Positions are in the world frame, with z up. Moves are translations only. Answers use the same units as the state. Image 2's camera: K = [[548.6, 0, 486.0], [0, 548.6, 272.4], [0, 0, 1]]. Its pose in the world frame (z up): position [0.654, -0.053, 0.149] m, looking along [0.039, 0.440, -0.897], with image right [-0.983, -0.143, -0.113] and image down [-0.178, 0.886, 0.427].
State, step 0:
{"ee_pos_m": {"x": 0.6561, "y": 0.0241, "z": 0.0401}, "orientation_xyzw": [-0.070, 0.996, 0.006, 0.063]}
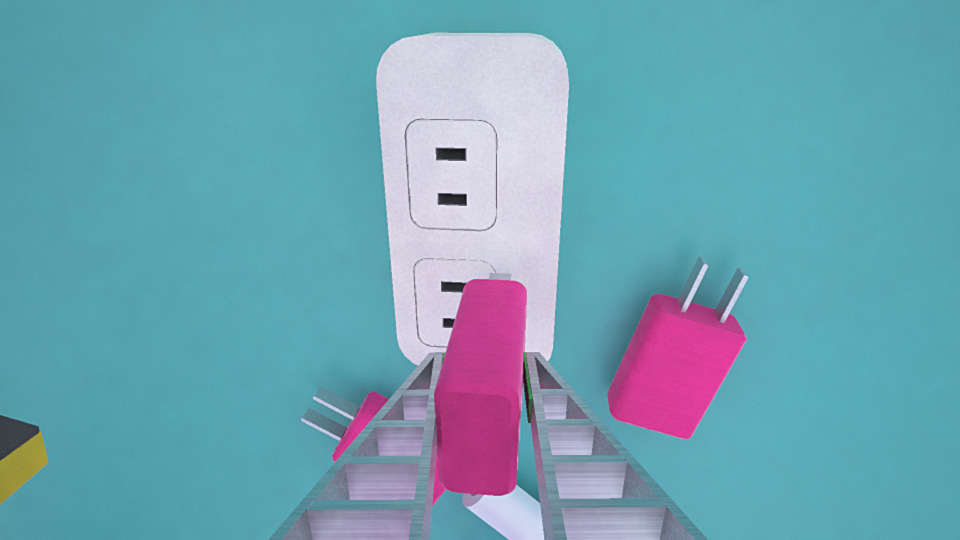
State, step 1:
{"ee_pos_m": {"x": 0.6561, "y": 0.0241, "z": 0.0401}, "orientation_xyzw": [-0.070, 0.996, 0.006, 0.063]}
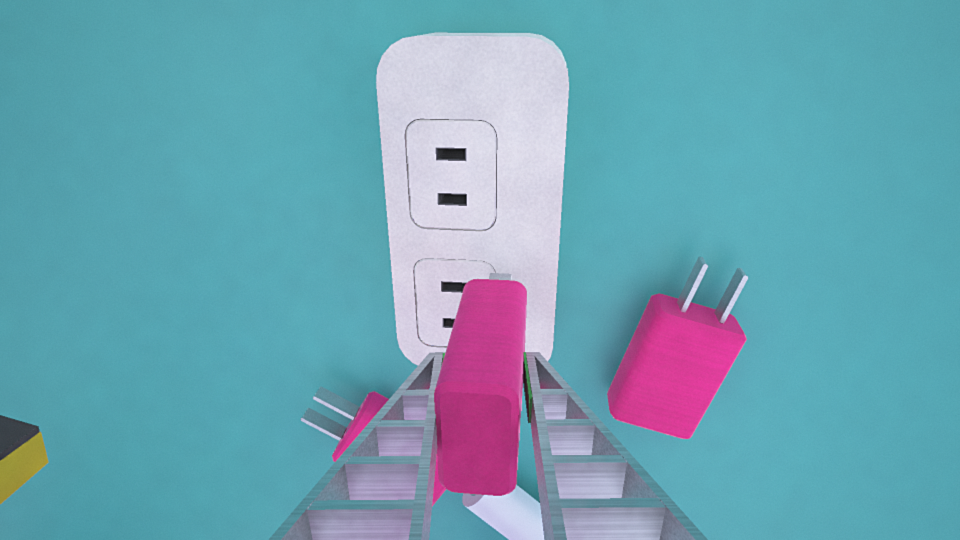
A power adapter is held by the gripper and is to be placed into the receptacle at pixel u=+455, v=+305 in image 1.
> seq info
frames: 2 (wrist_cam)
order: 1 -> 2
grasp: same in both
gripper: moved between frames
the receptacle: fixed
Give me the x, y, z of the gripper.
{"x": 0.6561, "y": 0.0241, "z": 0.0401}
